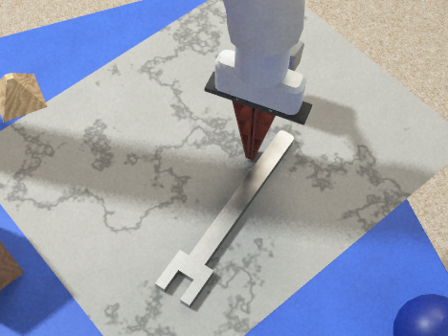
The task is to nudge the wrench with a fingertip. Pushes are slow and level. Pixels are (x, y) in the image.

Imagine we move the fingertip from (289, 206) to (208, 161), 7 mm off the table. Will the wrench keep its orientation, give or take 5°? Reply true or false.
false
